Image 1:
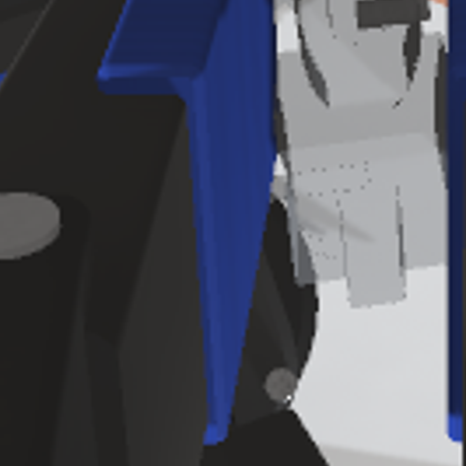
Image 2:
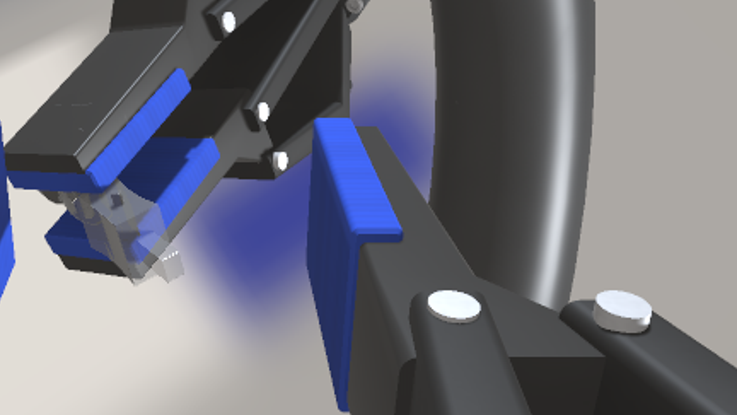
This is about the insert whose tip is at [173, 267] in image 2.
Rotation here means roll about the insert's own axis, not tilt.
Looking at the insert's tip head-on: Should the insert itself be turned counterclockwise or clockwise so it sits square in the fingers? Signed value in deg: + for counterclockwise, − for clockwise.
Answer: 9.4
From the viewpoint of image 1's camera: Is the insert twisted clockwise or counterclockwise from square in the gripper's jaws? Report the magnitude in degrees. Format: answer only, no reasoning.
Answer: Counterclockwise, 9.4°
